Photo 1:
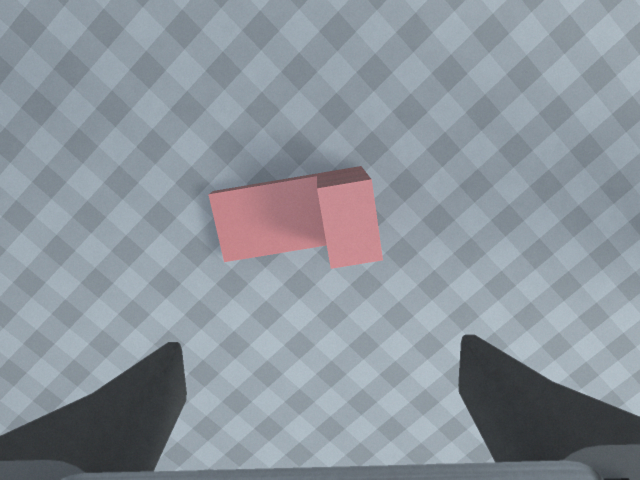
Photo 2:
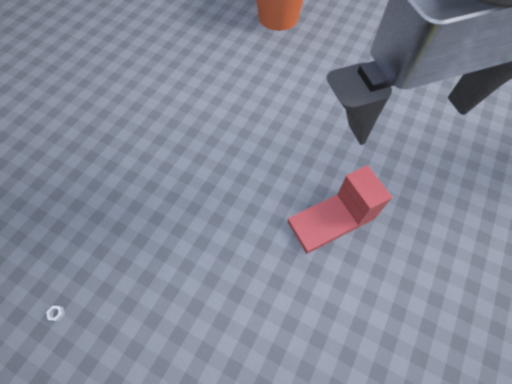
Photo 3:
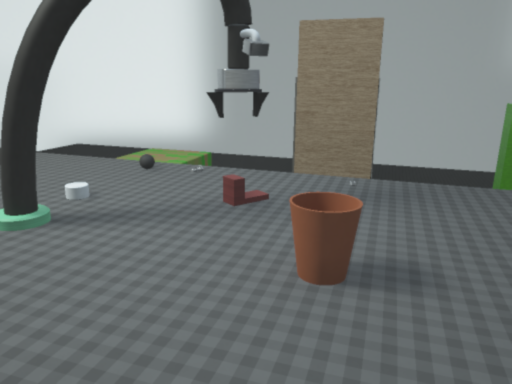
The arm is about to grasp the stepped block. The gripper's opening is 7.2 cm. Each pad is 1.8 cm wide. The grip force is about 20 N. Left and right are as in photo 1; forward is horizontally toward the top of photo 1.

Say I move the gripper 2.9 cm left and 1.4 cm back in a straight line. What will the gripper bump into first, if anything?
Nothing
